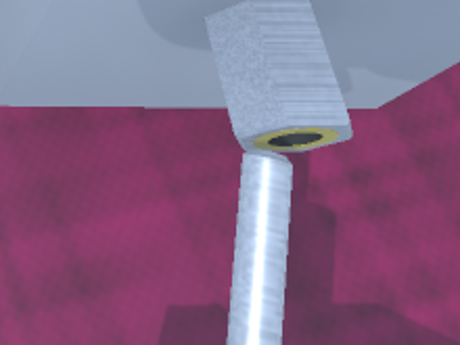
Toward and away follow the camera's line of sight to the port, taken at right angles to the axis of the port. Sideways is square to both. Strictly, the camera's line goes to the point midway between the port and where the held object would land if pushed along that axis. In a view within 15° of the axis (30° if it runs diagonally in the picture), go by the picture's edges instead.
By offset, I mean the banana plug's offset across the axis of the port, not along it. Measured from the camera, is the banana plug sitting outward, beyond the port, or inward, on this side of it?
Inward
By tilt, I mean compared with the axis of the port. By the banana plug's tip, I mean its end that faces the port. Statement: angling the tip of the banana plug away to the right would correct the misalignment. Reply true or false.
false
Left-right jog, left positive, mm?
-2.5 mm
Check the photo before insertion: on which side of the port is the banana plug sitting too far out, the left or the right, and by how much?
The left, 2.5 mm
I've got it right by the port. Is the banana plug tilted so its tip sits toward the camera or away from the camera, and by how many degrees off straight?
Tip toward the camera, 7°
